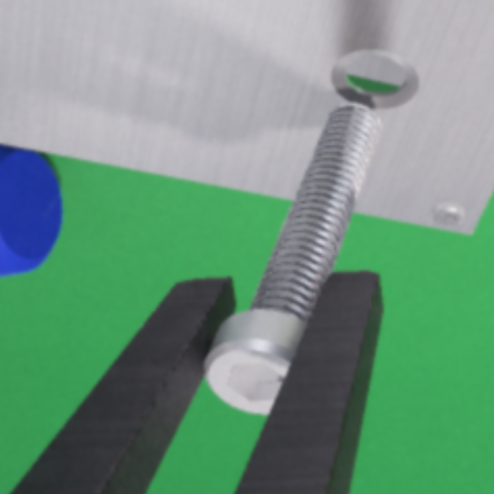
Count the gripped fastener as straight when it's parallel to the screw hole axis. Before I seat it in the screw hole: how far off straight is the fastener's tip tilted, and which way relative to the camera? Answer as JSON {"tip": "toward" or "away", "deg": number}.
{"tip": "away", "deg": 10}

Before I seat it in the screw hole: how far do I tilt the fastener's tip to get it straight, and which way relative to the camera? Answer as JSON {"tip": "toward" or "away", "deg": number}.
{"tip": "toward", "deg": 10}

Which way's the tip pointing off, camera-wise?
Away from the camera.

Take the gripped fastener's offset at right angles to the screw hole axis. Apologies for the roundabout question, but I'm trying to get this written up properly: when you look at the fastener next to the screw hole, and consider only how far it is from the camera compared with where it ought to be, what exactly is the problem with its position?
It's too far from the camera

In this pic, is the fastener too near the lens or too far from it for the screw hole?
Too far

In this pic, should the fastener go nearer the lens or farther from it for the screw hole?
Nearer

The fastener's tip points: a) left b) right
b

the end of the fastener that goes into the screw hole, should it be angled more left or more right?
left

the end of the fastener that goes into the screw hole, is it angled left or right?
right

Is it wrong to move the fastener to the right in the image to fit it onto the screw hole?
No

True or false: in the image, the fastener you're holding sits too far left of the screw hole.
True
